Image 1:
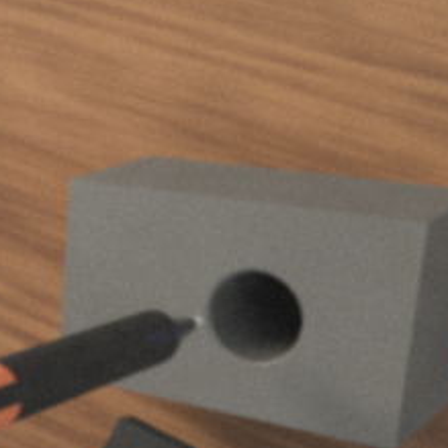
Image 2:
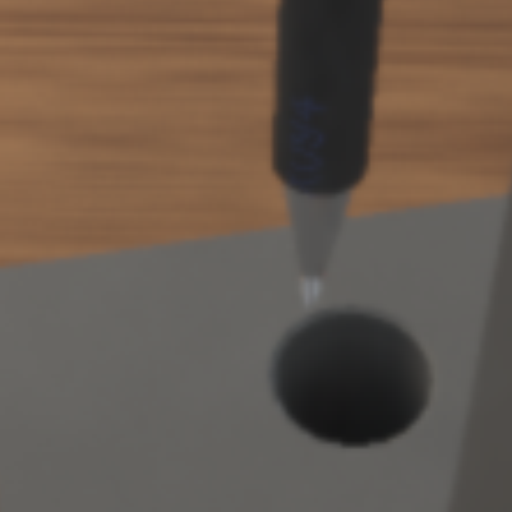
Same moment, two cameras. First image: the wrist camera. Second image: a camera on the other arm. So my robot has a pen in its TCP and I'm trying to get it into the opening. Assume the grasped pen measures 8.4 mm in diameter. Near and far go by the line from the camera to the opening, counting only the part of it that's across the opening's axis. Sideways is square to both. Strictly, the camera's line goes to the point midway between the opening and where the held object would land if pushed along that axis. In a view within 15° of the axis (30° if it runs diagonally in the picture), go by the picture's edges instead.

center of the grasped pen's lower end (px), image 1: (200, 320)
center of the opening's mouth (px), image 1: (254, 317)
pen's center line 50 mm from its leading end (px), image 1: (55, 372)
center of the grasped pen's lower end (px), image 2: (310, 302)
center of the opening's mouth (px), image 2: (353, 375)
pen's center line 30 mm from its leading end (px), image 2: (326, 60)
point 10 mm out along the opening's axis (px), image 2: (358, 315)
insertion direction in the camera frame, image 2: [-0.03, 0.64, 0.77]
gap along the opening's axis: 11.3 mm
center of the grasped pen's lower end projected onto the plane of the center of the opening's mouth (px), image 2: (307, 370)
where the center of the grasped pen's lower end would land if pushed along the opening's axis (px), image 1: (229, 305)

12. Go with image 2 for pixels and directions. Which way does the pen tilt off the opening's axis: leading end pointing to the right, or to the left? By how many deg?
left, 1°

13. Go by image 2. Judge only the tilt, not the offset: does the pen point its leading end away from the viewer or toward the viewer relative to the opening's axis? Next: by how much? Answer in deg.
toward, 6°

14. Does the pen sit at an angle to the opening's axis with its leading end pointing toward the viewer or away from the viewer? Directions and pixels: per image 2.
toward
